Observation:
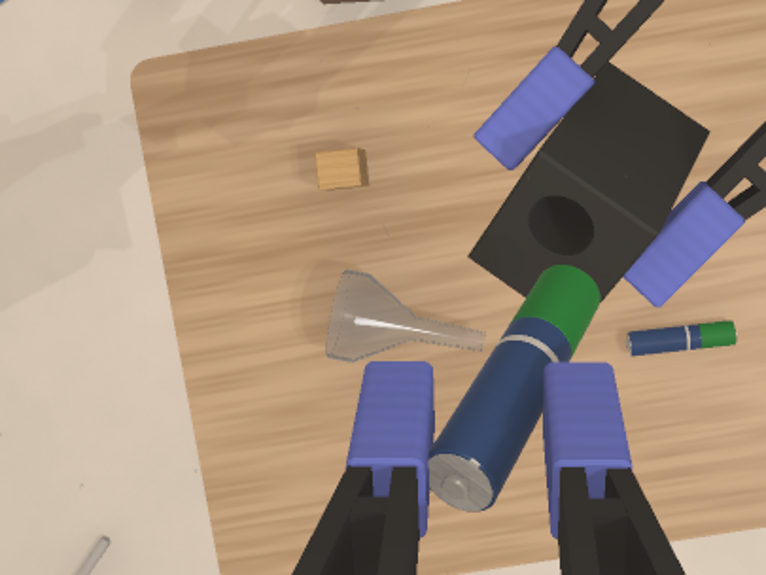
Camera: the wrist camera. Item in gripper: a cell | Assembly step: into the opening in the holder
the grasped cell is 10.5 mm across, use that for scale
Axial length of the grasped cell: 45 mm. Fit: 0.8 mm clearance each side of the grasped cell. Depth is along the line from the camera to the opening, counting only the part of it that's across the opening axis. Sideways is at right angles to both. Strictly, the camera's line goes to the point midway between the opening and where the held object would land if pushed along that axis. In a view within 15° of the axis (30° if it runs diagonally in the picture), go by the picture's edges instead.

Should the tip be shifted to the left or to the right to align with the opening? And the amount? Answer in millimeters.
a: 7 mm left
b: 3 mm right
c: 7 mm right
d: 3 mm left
a
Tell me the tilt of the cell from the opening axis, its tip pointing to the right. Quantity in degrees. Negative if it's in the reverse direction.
0
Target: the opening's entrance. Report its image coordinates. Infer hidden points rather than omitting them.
(560,225)
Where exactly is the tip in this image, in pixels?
(569,291)
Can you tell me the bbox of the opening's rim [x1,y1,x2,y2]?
[528, 195, 594, 255]
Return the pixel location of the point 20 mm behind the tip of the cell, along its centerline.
(524,367)
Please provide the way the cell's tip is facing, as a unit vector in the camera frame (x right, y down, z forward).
[0.41, -0.51, 0.76]
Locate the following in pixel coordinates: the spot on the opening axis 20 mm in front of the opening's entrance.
(518,290)
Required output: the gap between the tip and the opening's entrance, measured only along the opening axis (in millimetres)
15 mm
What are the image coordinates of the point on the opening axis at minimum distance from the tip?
(530,272)
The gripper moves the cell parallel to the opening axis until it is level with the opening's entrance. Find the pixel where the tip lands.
(597,242)
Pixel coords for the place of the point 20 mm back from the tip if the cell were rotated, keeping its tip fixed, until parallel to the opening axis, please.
(524,367)
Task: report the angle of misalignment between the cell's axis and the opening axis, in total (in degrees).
0°
